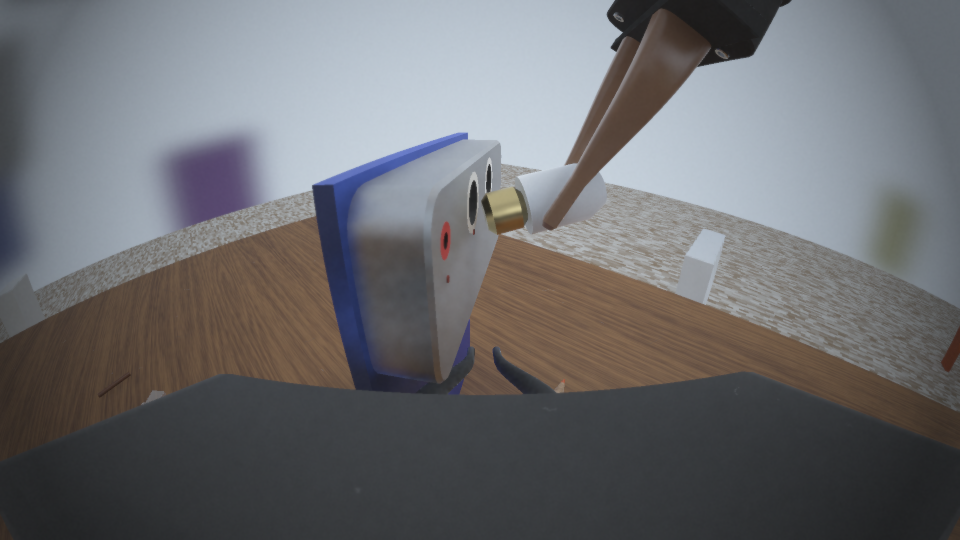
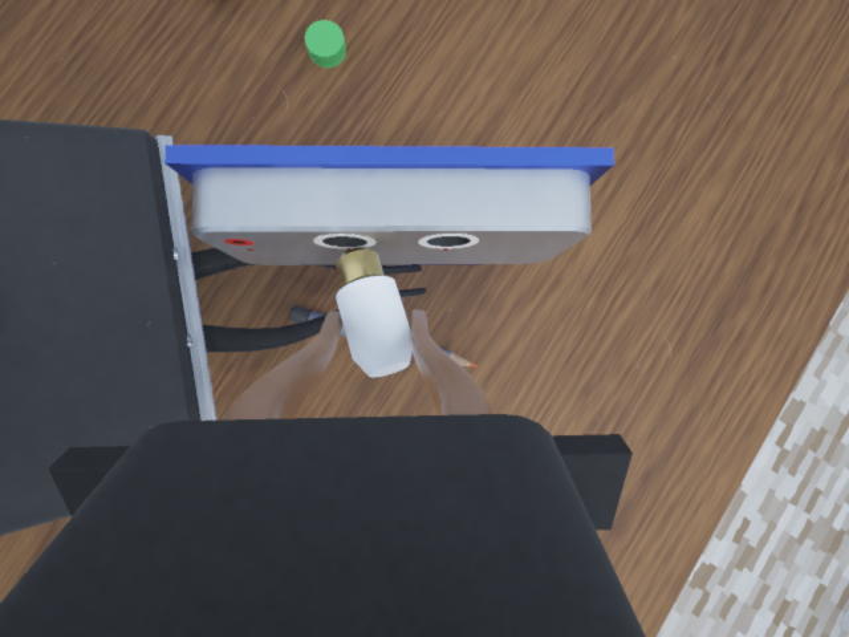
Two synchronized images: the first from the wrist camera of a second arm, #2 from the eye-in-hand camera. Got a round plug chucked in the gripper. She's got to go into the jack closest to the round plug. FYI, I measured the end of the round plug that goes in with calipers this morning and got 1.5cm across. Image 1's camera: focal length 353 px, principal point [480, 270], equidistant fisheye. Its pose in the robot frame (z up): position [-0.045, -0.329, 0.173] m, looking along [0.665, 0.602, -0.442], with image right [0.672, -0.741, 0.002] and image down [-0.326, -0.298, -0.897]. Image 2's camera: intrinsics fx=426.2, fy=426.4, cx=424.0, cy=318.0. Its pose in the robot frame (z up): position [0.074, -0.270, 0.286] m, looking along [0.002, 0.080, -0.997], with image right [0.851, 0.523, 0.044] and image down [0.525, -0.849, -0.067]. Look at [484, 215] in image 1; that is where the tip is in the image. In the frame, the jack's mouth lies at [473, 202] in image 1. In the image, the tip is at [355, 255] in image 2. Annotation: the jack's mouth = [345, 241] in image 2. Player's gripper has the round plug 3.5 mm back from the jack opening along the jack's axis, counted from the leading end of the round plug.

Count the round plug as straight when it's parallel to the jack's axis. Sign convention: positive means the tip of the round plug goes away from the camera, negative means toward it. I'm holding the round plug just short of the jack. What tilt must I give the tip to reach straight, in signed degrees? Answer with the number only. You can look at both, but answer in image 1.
12
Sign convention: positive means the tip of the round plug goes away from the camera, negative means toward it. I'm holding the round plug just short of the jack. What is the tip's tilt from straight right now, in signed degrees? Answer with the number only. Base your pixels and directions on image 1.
-12
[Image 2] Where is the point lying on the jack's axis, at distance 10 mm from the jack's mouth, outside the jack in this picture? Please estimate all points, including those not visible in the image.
[345, 271]
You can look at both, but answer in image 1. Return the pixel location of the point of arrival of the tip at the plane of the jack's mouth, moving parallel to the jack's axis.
[474, 215]
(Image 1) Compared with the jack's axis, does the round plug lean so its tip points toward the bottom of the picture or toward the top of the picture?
down
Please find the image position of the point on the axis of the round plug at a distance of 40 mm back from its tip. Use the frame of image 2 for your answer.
[387, 361]
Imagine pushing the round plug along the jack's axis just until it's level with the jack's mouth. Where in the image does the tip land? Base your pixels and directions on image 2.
[355, 245]
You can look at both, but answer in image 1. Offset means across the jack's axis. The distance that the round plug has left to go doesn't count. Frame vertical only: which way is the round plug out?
Toward the bottom
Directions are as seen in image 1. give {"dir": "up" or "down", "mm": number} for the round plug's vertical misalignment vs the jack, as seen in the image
{"dir": "down", "mm": 4}
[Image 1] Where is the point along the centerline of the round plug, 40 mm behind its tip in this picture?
[591, 189]
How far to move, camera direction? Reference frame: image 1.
4 mm toward the camera.
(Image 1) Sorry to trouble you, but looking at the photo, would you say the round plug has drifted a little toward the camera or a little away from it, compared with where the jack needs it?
away
